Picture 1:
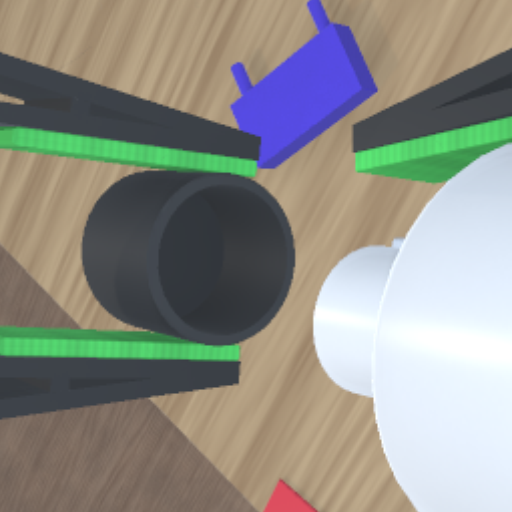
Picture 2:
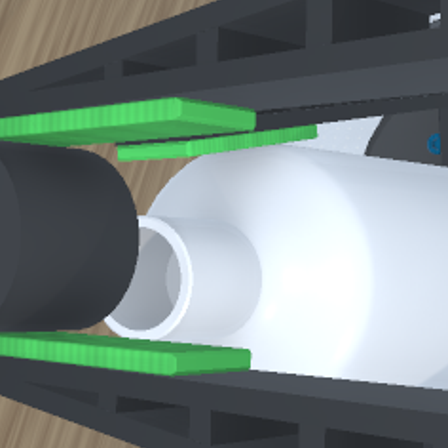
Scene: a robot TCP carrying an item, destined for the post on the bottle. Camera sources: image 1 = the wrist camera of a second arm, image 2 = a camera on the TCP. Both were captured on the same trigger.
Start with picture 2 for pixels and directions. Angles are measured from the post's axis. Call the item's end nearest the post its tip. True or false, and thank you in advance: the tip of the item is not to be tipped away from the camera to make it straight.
False

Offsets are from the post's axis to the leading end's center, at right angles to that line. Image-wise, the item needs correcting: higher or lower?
Lower

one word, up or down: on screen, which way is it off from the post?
up

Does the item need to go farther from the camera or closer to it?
Farther from the camera, by 7 mm.

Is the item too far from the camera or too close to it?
Too close to the camera, by 7 mm.
